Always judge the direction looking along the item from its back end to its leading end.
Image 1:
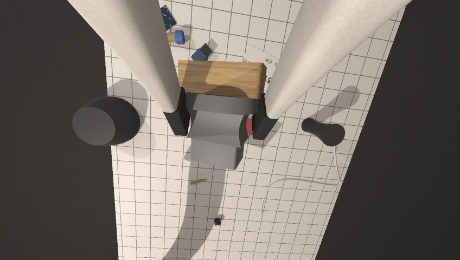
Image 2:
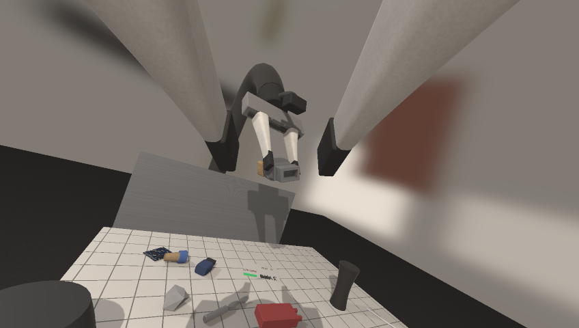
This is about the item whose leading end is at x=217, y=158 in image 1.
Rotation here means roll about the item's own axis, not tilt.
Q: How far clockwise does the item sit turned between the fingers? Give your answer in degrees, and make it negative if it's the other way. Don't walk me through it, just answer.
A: 21.8
